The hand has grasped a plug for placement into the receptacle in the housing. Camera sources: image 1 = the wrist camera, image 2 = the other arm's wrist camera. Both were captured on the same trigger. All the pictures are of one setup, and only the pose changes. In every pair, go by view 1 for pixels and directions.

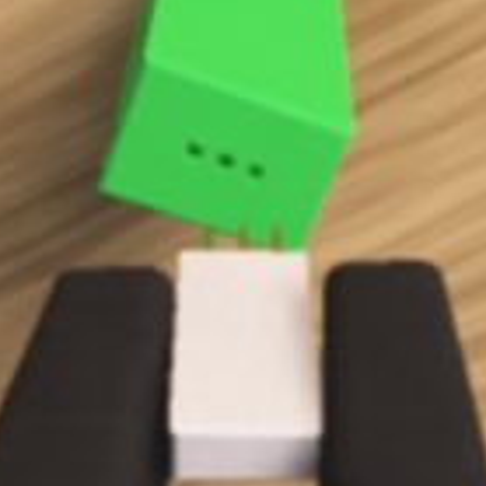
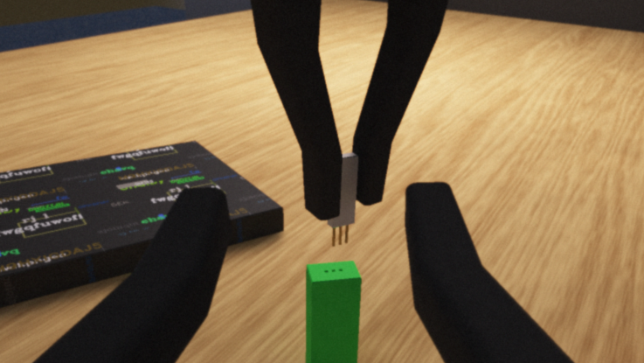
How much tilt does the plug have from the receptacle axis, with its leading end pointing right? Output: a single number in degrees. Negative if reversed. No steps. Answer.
-2
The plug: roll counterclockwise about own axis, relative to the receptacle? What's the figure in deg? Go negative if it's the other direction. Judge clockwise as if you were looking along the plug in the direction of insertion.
19
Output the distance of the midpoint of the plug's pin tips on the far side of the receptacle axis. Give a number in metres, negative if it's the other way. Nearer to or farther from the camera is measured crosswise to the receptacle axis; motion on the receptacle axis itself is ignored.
0.0009
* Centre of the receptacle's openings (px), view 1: (224, 162)
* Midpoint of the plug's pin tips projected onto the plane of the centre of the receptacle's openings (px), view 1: (245, 174)

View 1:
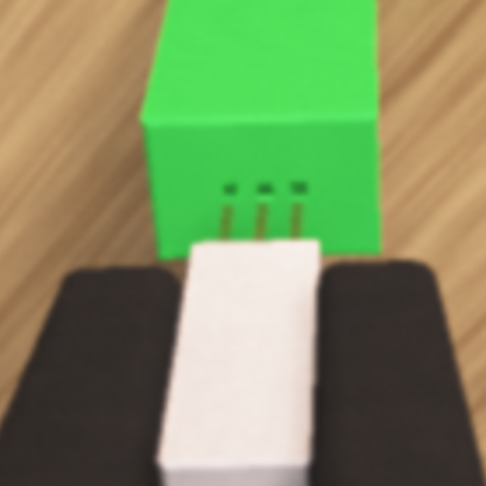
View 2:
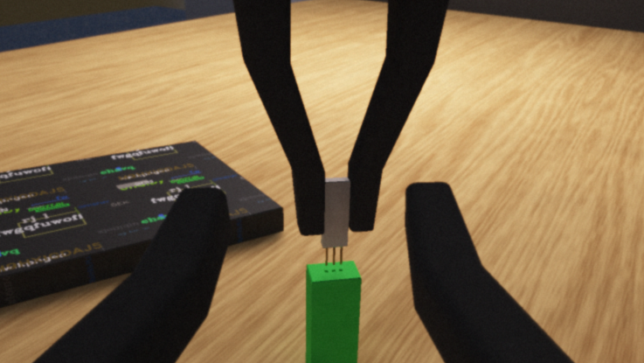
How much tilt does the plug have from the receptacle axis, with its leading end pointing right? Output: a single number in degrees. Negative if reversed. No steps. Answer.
0
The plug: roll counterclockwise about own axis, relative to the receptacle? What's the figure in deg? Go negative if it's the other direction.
0
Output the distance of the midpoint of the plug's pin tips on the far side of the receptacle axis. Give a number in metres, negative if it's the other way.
0.0000
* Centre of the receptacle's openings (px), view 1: (264, 190)
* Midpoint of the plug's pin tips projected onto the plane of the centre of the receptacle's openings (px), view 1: (264, 190)

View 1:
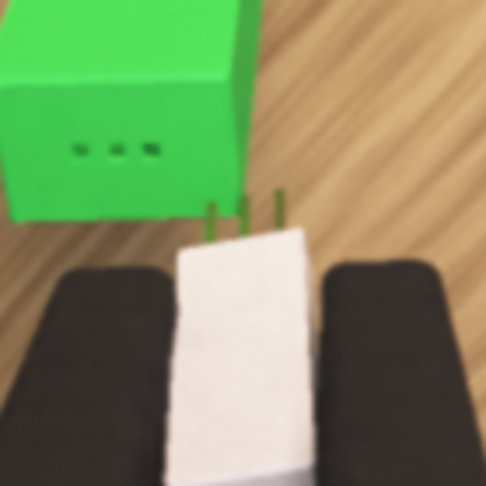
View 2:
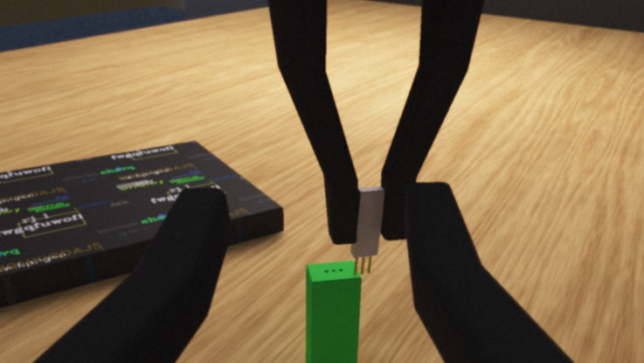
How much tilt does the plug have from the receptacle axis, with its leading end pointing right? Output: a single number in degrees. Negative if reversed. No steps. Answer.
-3
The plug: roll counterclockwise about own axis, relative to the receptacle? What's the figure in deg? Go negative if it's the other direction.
9
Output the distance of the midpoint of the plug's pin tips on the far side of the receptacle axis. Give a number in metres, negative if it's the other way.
0.0019
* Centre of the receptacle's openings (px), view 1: (115, 152)
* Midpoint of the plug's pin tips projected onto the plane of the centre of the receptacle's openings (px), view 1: (246, 197)
